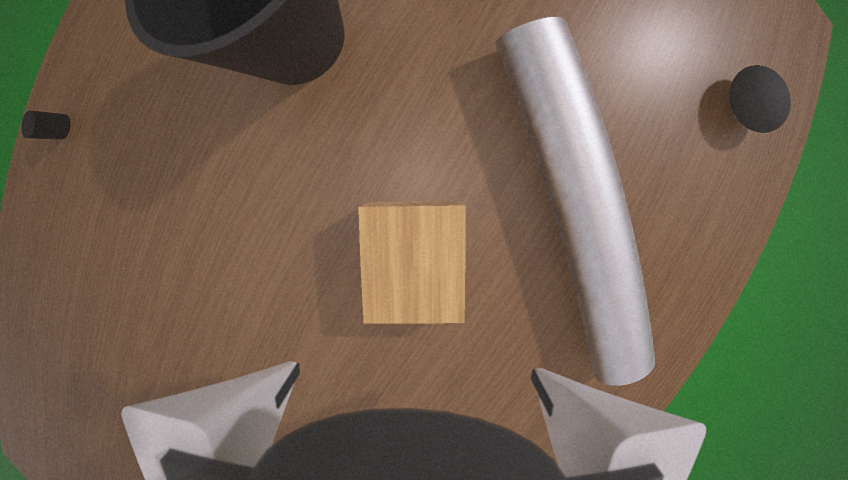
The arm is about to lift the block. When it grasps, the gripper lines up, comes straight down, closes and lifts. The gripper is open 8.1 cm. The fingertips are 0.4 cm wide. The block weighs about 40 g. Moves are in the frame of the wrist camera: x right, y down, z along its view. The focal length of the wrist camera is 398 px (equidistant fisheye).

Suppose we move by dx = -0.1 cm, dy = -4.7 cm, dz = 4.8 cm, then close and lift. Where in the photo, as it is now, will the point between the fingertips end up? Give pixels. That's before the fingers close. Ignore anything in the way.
(415, 236)

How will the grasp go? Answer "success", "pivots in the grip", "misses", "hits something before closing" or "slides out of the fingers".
success
